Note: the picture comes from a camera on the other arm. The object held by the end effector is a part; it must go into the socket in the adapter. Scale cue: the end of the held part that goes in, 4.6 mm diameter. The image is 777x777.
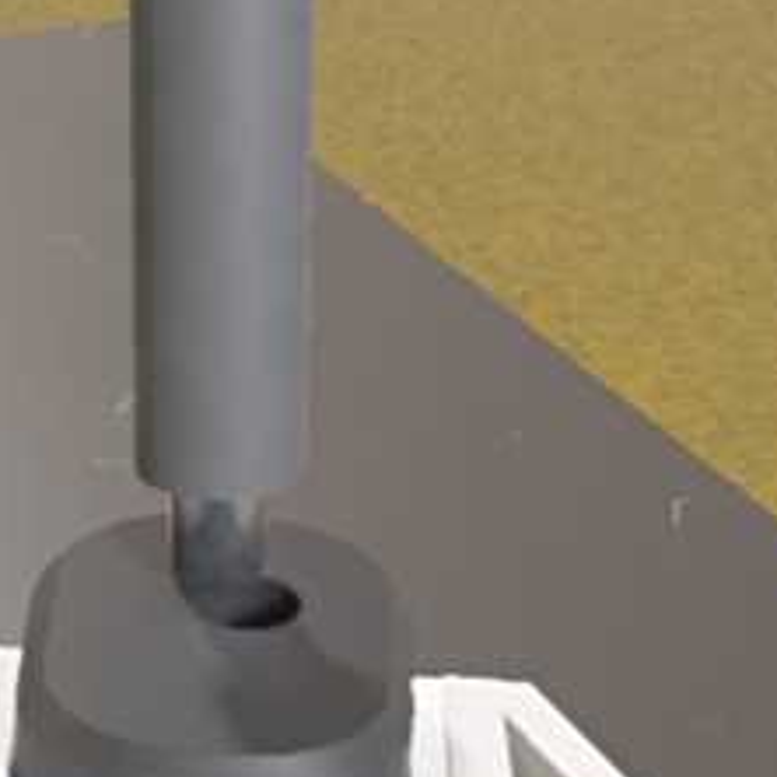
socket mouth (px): [246, 601]
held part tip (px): [219, 572]
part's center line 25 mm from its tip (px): [221, 57]
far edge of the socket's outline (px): [248, 574]
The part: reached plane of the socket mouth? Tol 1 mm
yes
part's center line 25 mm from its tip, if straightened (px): [257, 71]
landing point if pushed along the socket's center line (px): [219, 579]
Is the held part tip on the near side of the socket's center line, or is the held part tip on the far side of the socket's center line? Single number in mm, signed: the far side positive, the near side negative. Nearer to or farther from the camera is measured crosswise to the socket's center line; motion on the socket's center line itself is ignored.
1.9
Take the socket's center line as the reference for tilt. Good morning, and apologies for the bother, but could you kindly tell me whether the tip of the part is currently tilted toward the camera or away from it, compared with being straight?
Toward
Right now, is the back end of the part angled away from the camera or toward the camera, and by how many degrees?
Away from the camera, 4 degrees
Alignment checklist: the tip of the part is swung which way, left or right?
right
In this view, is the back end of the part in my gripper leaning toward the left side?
Yes
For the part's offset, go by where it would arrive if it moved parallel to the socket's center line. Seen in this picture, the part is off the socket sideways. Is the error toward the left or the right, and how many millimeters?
Toward the left, 1.4 mm
